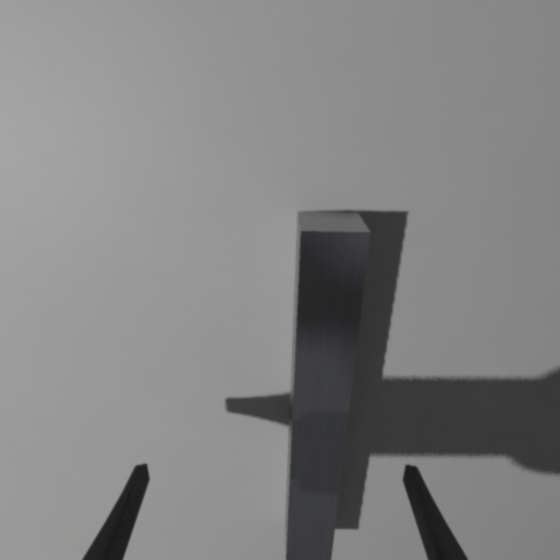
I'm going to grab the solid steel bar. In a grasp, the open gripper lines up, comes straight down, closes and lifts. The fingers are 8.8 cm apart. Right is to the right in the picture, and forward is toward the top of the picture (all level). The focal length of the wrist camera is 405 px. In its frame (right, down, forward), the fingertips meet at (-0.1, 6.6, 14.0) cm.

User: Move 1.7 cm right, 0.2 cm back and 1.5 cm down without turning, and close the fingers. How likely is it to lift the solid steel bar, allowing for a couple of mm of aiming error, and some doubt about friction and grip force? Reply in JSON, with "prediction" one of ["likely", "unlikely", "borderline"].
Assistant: {"prediction": "borderline"}

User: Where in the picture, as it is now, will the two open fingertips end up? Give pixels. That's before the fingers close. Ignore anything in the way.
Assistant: (206, 439) and (436, 440)

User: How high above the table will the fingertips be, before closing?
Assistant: 2.0 cm

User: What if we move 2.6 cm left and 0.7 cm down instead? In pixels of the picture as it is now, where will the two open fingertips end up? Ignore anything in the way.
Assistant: (83, 455) and (327, 456)

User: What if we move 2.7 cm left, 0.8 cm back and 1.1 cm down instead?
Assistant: (88, 461) and (321, 461)
